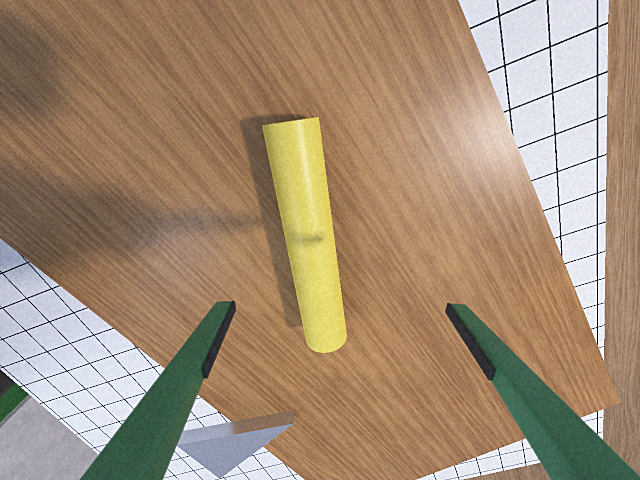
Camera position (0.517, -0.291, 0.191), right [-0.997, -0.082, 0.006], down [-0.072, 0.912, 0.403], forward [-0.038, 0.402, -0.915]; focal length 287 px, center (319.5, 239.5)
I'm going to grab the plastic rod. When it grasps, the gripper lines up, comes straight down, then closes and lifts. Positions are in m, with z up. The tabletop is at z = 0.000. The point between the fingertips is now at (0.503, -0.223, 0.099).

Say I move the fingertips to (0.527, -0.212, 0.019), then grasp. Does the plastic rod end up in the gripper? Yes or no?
Yes

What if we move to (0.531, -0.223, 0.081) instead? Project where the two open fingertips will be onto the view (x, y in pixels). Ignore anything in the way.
(181, 275) and (366, 278)

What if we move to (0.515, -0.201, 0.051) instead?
(236, 283) and (379, 285)

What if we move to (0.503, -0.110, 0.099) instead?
(243, 475) and (392, 475)

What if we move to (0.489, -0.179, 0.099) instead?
(269, 386) and (450, 387)
